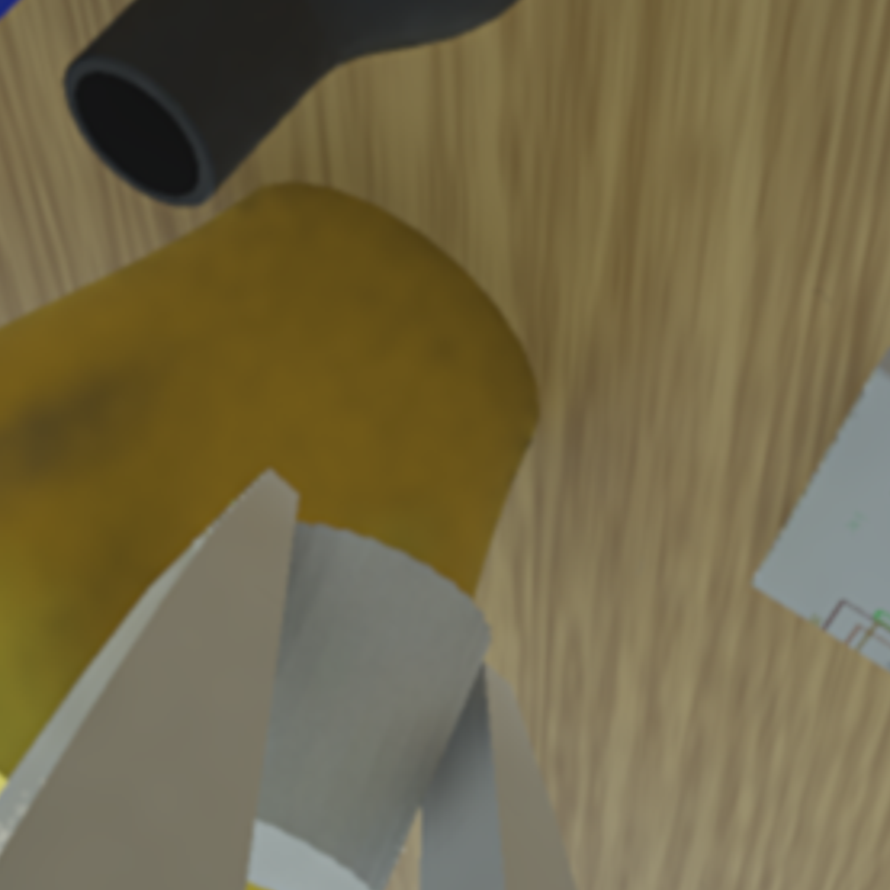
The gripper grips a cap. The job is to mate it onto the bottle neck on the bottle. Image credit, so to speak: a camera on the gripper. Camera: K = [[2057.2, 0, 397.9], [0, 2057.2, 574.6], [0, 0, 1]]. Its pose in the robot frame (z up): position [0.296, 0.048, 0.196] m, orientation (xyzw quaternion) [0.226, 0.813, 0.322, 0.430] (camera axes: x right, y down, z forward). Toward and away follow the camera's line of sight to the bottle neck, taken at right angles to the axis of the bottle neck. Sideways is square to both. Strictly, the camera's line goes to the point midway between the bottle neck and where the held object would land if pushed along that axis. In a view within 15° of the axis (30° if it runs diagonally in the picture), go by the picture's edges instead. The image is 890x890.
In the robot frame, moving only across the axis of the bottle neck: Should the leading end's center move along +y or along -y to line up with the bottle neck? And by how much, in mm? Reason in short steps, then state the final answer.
Move right ≈ -35.9 mm, along [-0.24, 0.97, 0.00]
Move farther from the camera ≈ -6.1 mm, along [0.97, 0.24, 0.00]
y: -35.9 × 0.97 + -6.1 × 0.24 = -36.3 mm
Answer: 36.3 mm -y
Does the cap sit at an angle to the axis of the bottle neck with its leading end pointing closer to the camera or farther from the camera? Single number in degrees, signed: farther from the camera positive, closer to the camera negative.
-2
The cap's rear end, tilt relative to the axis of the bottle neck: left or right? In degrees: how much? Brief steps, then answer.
Leading end at (373, 591)
20 mm back along its center line: (267, 823)
If it were straight, that would be at (219, 789)
The difference has a component of 59.4 px right
At about 13.57 px/mm, that's 59.4 / 13.57 = 4.4 mm
Its rear end leans asin(4.4 / 20) = 13° that way, so its leading end points left
Answer: 13° right
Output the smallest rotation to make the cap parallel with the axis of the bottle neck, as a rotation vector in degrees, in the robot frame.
[13, 2, 0]
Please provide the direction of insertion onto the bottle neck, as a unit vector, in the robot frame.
[0.00, 0.00, -1.00]
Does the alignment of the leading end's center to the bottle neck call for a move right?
no
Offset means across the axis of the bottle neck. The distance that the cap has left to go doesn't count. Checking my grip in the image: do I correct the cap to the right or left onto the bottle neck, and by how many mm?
Left, 35.9 mm
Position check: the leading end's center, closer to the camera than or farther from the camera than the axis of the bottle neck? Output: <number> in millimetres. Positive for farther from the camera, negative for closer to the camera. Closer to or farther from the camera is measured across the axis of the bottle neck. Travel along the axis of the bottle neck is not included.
6.1
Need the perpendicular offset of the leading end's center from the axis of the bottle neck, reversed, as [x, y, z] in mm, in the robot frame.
[2.7, -36.3, 0.0]
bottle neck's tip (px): (136, 135)
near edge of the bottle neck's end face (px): (160, 91)
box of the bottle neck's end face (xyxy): [61, 56, 213, 210]
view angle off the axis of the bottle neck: 61°
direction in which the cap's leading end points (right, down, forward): [0.38, -0.85, 0.36]
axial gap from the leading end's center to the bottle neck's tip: 12.9 mm
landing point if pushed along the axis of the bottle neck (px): (464, 474)
